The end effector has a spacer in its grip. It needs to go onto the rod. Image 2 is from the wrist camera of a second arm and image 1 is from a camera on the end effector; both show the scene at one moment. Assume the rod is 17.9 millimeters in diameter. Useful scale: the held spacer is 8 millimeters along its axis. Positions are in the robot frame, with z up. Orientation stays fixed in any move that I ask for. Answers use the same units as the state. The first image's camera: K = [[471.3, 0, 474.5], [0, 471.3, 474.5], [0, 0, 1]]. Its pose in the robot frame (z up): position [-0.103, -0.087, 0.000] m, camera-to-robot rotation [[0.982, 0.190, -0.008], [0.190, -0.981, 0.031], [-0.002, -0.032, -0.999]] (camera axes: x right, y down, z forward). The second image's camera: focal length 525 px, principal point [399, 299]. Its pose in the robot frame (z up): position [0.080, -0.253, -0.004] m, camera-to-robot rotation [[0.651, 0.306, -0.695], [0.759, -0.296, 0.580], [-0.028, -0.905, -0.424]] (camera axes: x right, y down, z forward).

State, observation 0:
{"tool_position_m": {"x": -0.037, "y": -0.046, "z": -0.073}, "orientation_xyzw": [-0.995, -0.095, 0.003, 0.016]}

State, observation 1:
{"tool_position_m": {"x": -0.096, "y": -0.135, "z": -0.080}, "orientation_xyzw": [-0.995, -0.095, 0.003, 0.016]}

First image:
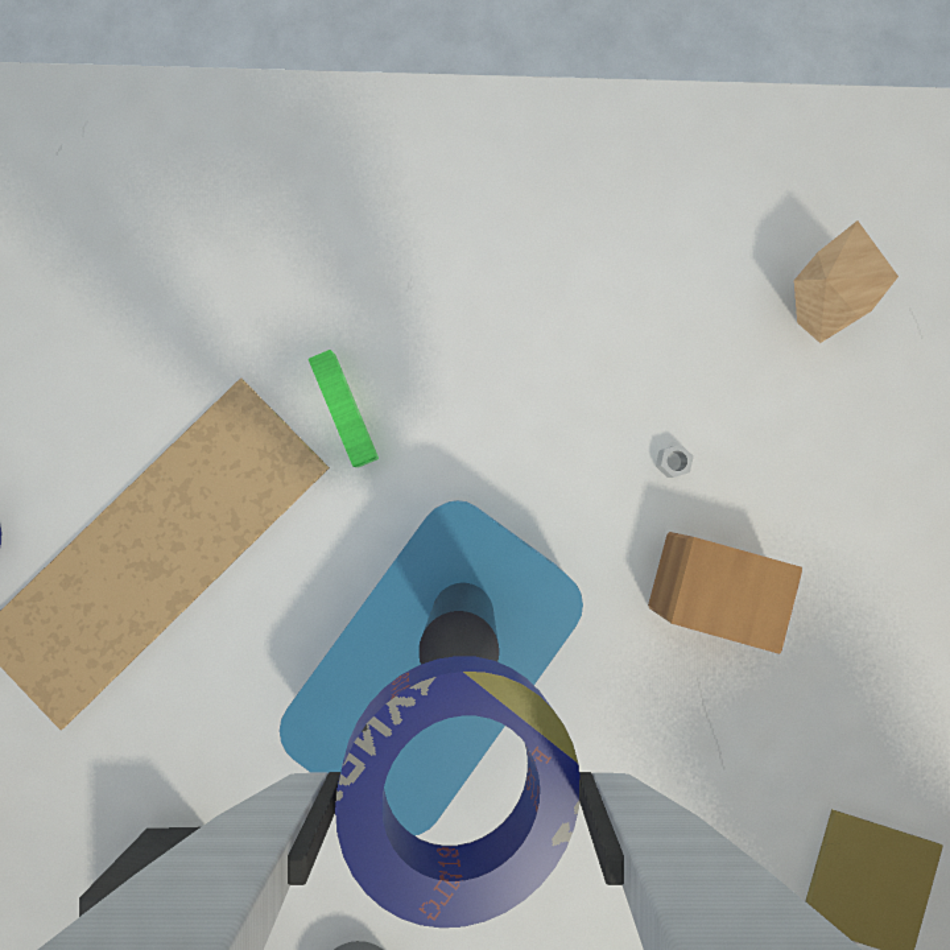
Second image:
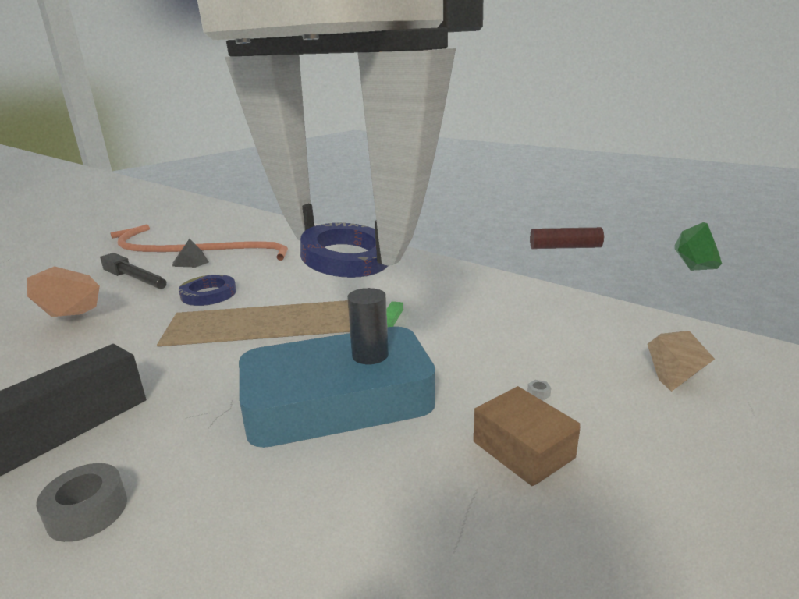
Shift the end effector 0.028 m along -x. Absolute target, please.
{"x": -0.124, "y": -0.135, "z": -0.080}

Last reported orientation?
[-0.995, -0.095, 0.003, 0.016]

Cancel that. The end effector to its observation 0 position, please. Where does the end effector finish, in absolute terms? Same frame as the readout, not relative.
{"x": -0.037, "y": -0.046, "z": -0.073}
